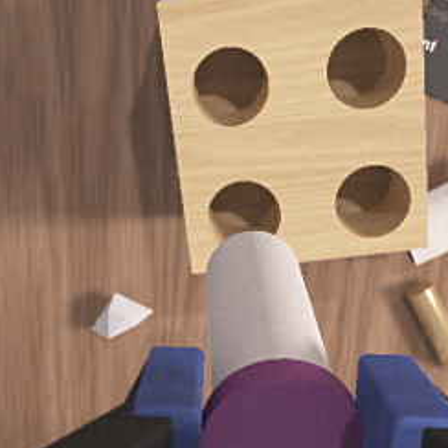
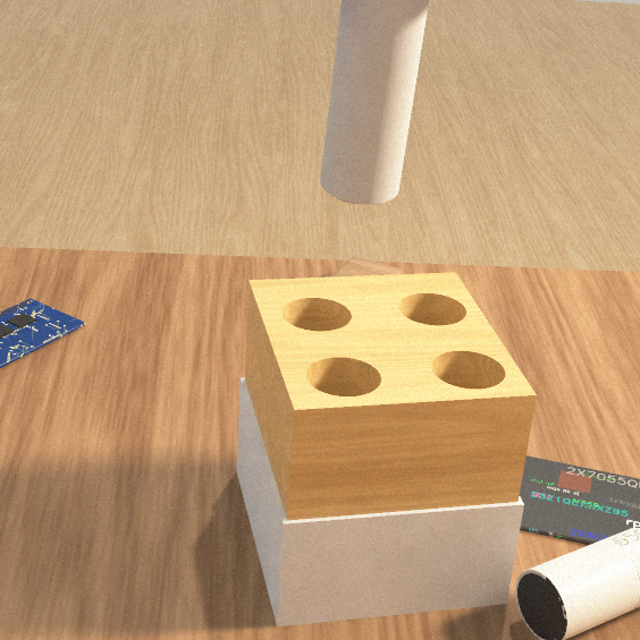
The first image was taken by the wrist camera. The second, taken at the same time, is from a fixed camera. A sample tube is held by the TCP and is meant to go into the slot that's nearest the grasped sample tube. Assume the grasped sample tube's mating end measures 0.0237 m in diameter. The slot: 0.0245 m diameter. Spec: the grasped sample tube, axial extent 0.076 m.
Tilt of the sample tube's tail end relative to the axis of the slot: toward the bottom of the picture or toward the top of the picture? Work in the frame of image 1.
down
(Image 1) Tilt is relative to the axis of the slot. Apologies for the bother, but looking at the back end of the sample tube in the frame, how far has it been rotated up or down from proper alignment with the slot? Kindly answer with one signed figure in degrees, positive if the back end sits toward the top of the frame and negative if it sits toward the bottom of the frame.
-5°
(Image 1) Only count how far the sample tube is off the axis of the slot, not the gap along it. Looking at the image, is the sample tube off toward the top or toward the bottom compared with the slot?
It's off toward the top of the image.
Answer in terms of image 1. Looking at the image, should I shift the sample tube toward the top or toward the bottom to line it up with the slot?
Shift it toward the bottom of the image.
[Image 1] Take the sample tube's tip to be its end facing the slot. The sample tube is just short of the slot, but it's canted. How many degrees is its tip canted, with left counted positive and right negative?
+2°
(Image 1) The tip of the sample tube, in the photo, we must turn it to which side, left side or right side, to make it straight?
right
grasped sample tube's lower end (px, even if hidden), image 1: (251, 272)
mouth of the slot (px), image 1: (244, 217)
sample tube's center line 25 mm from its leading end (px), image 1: (259, 316)
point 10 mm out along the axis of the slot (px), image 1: (244, 224)
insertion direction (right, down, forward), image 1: [0.06, -0.36, 0.93]
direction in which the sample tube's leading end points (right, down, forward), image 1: [0.02, -0.44, 0.90]
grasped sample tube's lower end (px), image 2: (359, 187)
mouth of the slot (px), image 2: (343, 376)
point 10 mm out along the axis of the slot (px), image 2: (345, 349)
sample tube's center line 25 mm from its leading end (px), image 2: (369, 110)
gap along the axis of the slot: 64.7 mm
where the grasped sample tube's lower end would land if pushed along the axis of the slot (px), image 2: (343, 372)
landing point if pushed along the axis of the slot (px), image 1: (244, 210)
